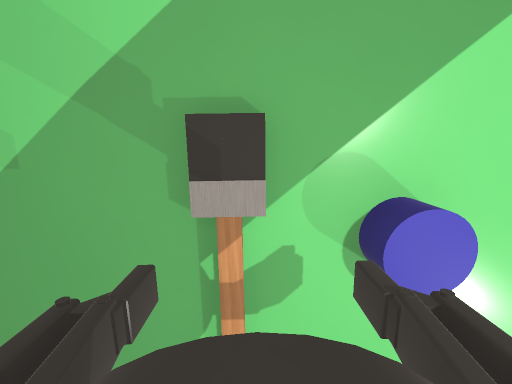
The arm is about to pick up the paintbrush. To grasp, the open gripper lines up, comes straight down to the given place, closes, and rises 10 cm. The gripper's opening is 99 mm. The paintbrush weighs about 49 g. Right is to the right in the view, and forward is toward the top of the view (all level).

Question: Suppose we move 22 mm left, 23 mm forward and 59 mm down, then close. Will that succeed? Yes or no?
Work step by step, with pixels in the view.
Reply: Open fingertips: [155, 208] and [292, 206]
Their height above the table: 10 mm
Way in: clear.
The fingers overlap it by 3 mm from their tips.
Width at the pads: 53 mm
Once gripped, the pads press on it head-on.
Weight: about 49 g
Center of mass: [229, 215], 6 mm horizontally from the middle of where it's gripped
The pads can hold that.
Answer: Yes

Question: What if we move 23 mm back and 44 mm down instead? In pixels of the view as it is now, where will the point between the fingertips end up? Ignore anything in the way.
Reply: [255, 276]

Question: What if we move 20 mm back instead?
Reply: [255, 316]
